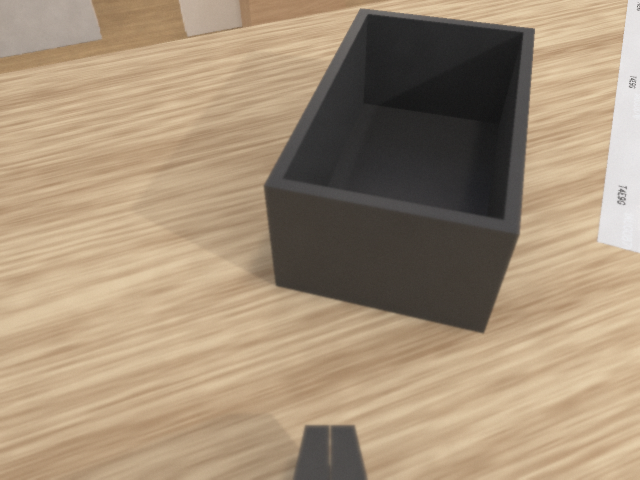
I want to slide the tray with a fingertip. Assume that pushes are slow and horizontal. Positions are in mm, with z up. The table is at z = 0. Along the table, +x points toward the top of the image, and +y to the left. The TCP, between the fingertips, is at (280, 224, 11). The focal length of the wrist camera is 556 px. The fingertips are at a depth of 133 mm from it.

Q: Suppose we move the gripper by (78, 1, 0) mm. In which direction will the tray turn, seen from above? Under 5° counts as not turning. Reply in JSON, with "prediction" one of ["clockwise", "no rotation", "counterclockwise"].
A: {"prediction": "clockwise"}

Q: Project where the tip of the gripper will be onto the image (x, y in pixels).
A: (325, 224)
